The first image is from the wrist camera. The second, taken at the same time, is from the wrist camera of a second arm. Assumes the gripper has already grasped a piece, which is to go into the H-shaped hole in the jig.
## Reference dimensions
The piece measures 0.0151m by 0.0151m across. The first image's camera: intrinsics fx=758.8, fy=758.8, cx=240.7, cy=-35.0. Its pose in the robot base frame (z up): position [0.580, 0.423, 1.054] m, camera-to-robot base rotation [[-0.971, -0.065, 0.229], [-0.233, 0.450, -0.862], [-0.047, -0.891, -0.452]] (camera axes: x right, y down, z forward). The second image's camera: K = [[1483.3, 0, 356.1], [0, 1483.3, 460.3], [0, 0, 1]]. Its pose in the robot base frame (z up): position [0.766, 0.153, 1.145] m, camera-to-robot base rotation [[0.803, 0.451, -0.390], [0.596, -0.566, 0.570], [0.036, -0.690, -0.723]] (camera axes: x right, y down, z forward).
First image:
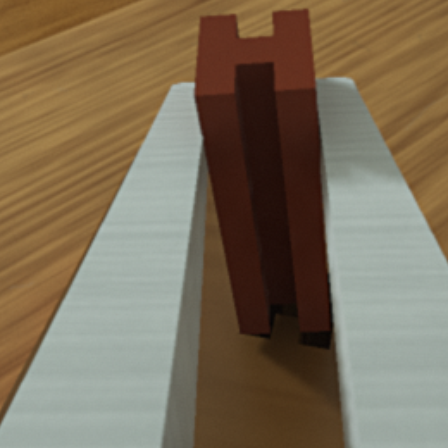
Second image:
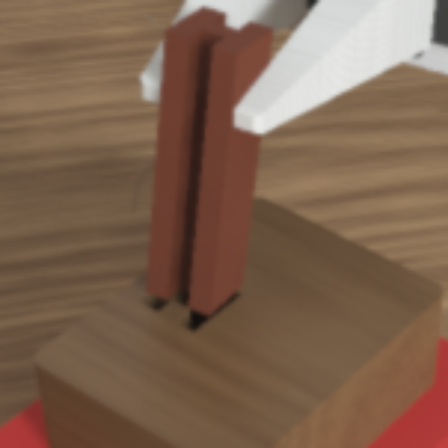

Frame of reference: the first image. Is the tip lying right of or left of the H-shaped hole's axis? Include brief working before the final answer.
Tip at [283, 290], H-shaped hole at [291, 303]
Gap along the axis ≈ 3.3 mm
Pushed straight in, it lands at [283, 303]
Its miss has a component of 7.7 px left
Scale that way ≈ 5.65 px/mm
Offset = 7.7 / 5.65 = 1.4 mm
So: left
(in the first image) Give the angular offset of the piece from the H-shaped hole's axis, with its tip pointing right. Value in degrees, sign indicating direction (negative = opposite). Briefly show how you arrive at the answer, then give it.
Tip at [283, 290]
50 mm back along its center line: [259, 89]
If it were straight, that would be at [276, 50]
The difference has a component of 17.0 px left
At about 7.09 px/mm, that's 17.0 / 7.09 = 2.4 mm
Its back end leans asin(2.4 / 50) = 3° that way, so its tip points right
So: 3
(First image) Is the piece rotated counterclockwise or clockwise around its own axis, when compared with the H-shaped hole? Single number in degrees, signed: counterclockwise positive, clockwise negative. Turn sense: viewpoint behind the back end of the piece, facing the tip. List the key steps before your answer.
Across its tip, its midline runs from [240, 292] to [326, 288]
Matched to the H-shaped hole, that would run from [241, 283] to [326, 297]
So it's rolled about 12° counterclockwise
So: 12
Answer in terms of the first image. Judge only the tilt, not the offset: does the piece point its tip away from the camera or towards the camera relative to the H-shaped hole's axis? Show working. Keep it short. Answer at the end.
Tip at [283, 290]
50 mm back along its center line: [259, 89]
If it were straight, that would be at [276, 50]
The difference has a component of 33.8 px towards the camera
At about 4.09 px/mm, that's 33.8 / 4.09 = 8.3 mm
Its back end leans asin(8.3 / 50) = 10° that way, so its tip points away from the camera
So: away
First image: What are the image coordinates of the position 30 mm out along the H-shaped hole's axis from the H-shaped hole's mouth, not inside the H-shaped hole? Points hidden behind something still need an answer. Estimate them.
[288, 173]
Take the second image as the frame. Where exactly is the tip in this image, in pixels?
[195, 287]
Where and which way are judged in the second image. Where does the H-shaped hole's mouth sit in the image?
[190, 297]
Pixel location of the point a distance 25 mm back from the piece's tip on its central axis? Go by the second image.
[205, 182]
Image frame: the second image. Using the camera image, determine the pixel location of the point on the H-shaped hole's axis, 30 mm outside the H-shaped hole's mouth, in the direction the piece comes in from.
[183, 181]
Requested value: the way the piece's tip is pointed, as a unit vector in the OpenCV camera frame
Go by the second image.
[-0.15, 0.77, 0.62]
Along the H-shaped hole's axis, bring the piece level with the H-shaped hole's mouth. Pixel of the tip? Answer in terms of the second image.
[195, 299]
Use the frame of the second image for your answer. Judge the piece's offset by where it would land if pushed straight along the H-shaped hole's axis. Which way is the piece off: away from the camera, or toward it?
toward
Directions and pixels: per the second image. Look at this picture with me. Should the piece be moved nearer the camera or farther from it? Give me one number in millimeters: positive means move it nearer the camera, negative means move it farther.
-0.7 mm
